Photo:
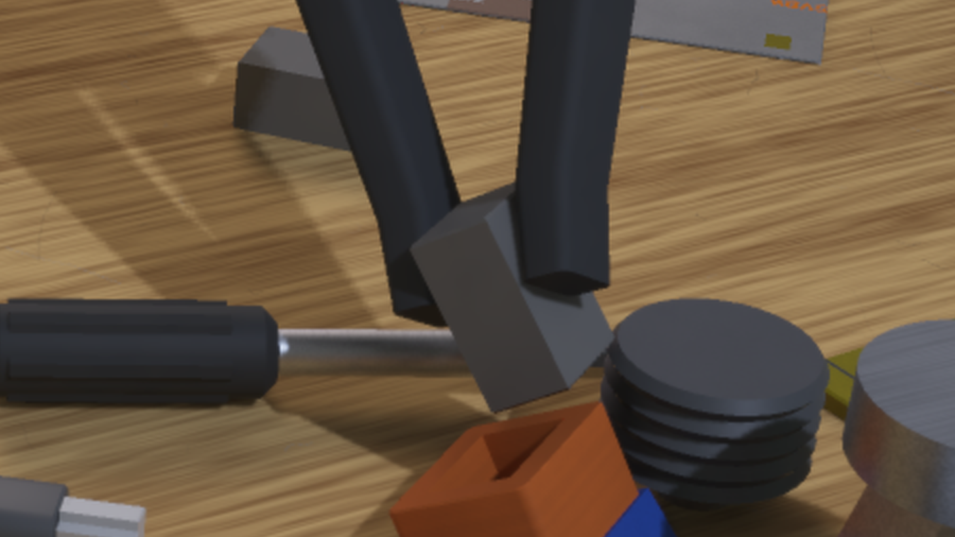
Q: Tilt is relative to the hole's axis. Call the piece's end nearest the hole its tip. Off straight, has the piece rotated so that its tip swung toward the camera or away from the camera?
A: Toward the camera
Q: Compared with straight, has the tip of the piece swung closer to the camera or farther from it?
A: closer
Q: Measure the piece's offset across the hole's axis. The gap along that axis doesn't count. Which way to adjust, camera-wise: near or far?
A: Near.
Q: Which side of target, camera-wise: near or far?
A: Far.
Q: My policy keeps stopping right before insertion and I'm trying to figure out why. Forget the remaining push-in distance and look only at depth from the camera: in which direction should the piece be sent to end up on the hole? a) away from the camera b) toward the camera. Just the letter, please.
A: b
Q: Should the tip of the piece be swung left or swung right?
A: It should be swung left.
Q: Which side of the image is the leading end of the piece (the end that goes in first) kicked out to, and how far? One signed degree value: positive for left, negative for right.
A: -4.0°
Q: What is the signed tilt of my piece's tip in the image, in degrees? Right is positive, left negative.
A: 4.0°
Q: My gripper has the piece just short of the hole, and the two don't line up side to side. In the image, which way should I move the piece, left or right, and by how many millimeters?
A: Left, 16 mm
